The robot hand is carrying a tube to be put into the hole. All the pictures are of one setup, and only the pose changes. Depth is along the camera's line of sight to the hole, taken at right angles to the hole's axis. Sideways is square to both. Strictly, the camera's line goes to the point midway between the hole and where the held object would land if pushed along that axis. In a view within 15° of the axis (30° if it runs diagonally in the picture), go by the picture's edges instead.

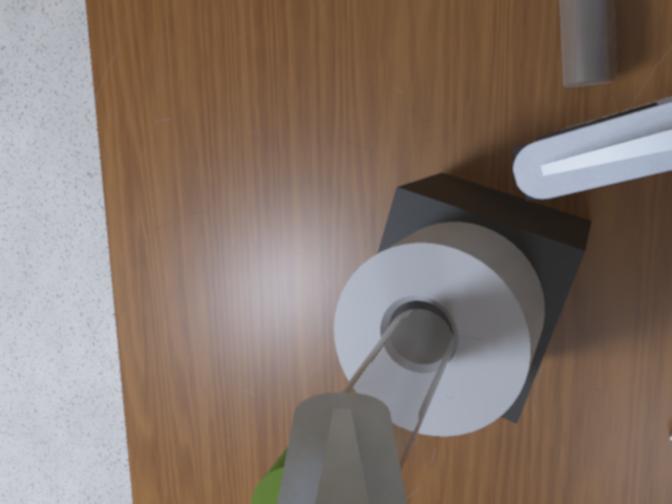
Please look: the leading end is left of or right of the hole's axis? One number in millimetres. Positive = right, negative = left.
2

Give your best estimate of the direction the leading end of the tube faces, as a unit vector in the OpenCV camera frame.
[0.32, -0.23, 0.92]

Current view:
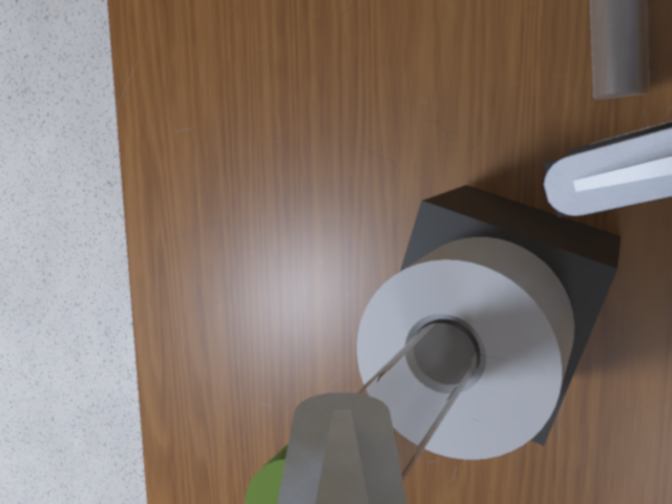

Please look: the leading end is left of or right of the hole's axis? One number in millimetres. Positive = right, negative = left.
0

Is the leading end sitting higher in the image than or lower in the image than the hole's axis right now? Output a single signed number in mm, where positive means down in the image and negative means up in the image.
0

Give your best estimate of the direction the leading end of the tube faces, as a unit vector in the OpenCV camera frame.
[0.41, -0.17, 0.89]

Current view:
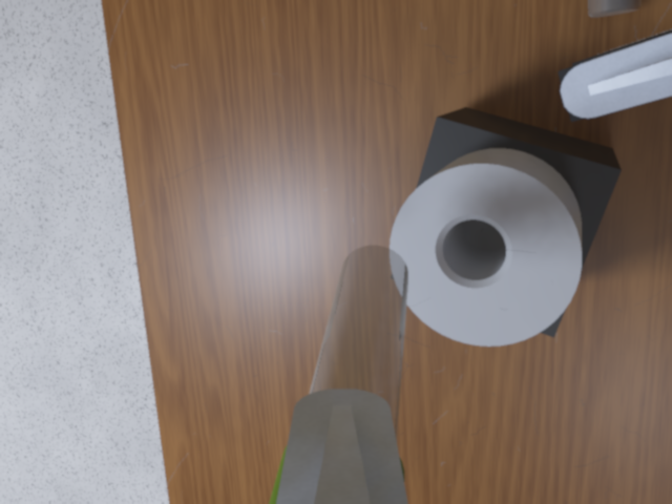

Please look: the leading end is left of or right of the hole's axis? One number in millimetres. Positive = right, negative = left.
-23

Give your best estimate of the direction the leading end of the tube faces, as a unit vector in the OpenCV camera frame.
[0.13, -0.47, 0.87]

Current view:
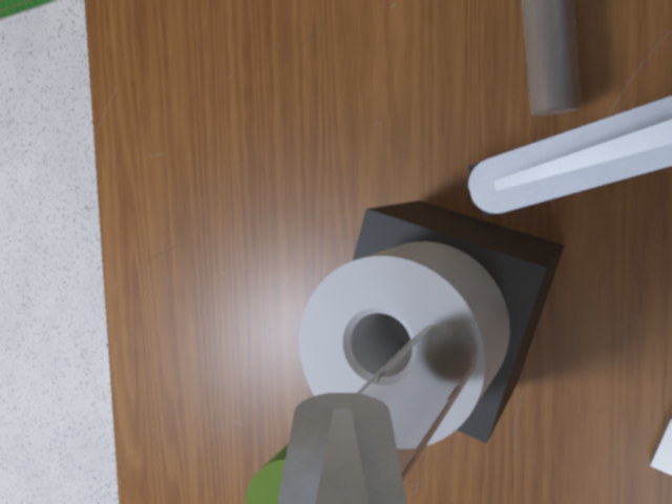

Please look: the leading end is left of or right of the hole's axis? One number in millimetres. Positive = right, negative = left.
21

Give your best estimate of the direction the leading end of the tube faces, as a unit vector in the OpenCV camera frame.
[0.41, -0.17, 0.89]

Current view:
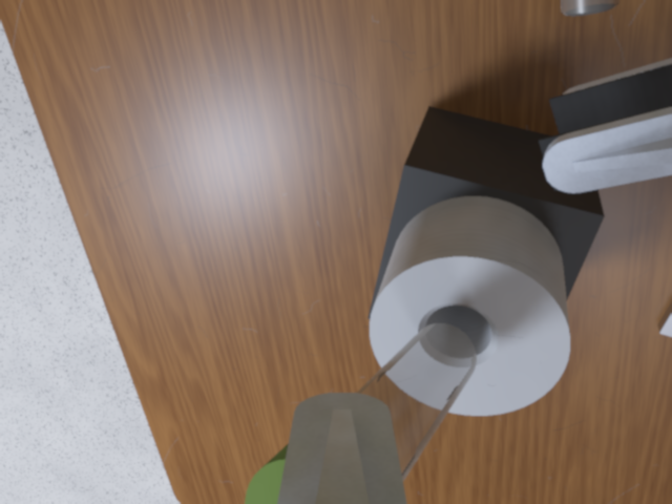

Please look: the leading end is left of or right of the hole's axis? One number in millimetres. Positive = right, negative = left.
-3

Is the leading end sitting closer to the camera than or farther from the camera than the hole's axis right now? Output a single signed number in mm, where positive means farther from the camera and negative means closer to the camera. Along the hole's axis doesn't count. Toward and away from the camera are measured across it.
-1

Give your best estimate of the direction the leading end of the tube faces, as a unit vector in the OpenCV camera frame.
[0.41, -0.17, 0.89]

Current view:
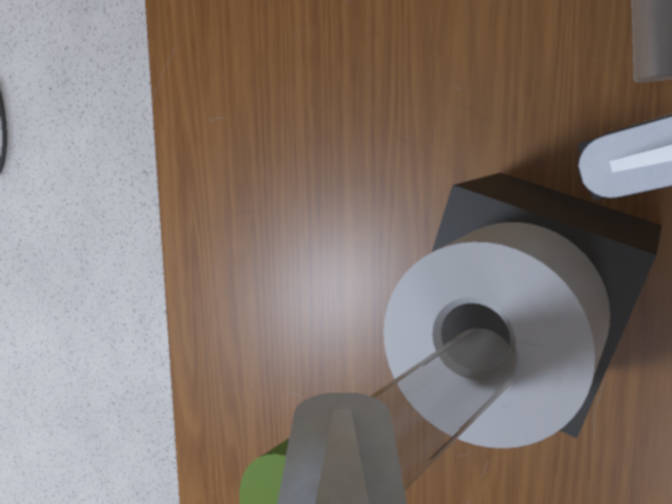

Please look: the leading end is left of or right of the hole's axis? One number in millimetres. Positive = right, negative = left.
4

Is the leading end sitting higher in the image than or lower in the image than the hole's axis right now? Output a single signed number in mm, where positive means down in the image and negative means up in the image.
5

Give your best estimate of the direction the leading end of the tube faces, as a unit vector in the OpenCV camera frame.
[0.56, -0.16, 0.82]

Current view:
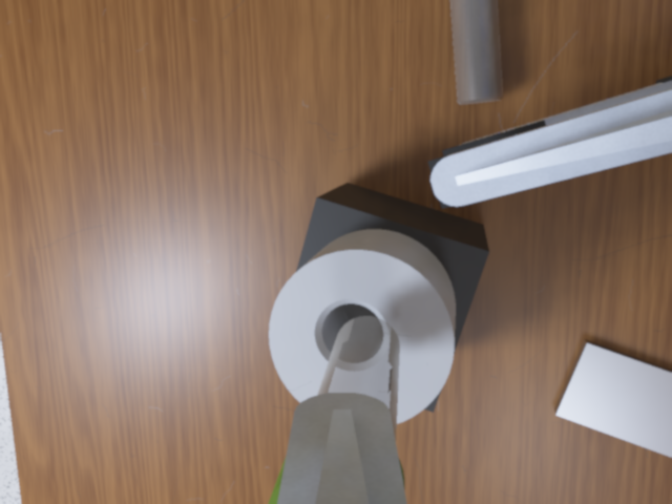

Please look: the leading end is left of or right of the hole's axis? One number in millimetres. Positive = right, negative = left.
6

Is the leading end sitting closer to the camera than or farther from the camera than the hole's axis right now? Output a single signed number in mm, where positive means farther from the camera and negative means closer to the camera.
-4

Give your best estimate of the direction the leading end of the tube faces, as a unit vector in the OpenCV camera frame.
[0.10, -0.20, 0.98]

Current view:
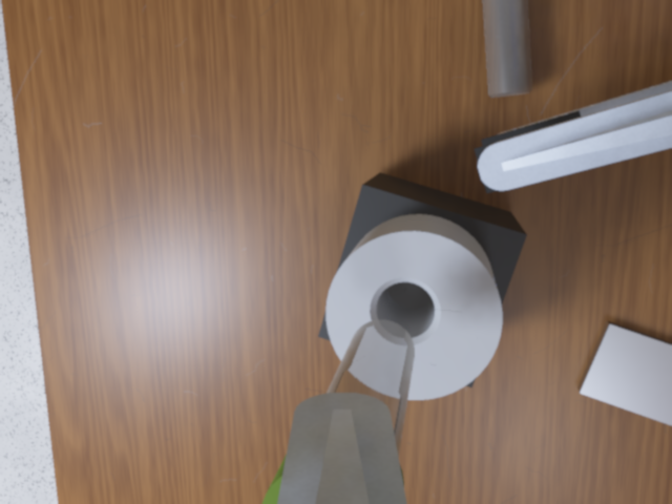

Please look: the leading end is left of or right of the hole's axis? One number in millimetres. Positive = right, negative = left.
-4

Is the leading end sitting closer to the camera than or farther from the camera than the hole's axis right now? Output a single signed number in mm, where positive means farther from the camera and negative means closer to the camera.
4

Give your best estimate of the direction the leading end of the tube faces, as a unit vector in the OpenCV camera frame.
[0.17, -0.18, 0.97]
